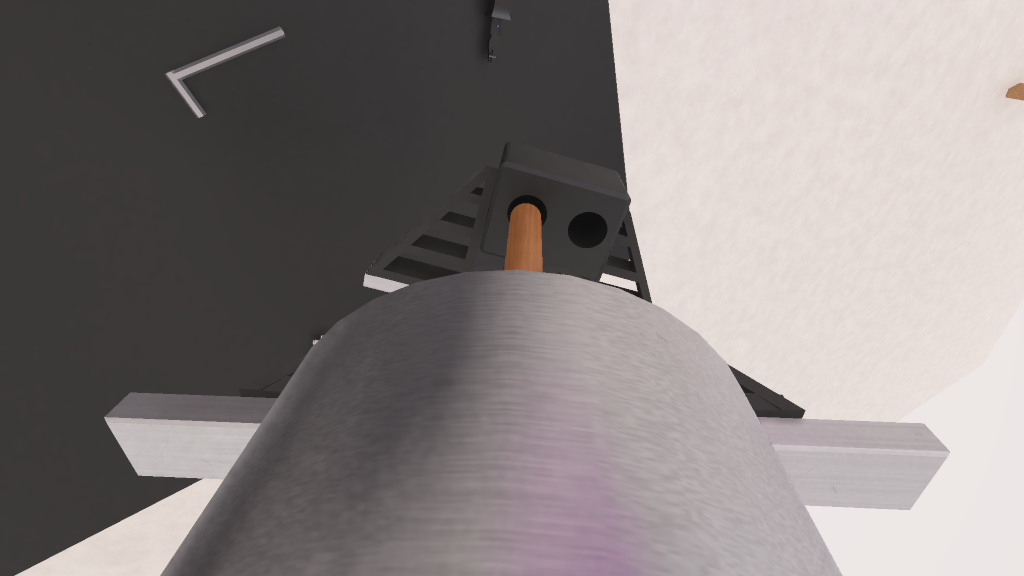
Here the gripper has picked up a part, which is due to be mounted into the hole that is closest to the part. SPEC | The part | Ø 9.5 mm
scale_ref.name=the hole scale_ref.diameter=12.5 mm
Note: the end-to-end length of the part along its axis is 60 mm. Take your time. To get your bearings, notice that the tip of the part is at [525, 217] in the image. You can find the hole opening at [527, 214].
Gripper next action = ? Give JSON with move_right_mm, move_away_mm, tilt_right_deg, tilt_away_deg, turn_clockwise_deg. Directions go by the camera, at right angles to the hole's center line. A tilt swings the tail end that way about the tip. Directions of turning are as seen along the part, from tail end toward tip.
{"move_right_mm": 0.4, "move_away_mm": -0.2, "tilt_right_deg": 0, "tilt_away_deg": 0, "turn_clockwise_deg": 0}
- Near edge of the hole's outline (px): [528, 195]
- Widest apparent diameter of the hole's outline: 40 px
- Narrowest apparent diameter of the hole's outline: 37 px
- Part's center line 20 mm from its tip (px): [524, 245]
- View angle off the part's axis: 22.2 degrees
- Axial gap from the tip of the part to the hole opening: 3 mm
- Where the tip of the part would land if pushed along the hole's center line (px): [525, 214]
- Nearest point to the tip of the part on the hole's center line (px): [526, 217]
